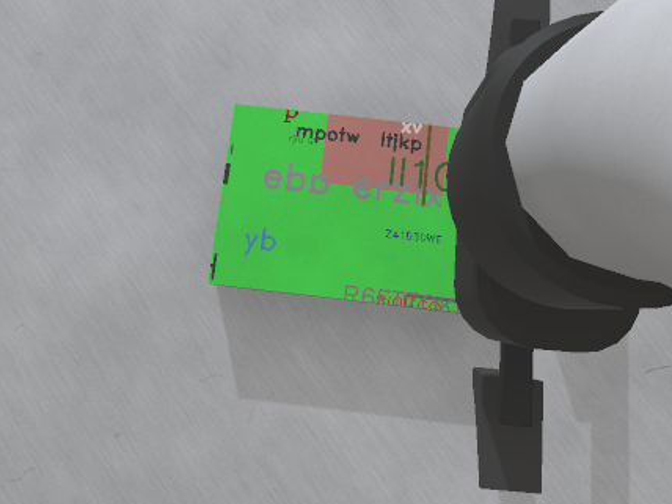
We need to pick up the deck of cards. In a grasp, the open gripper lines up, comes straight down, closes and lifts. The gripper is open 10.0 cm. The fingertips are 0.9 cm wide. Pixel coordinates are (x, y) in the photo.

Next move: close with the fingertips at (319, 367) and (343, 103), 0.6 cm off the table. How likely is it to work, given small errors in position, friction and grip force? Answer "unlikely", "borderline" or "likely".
likely
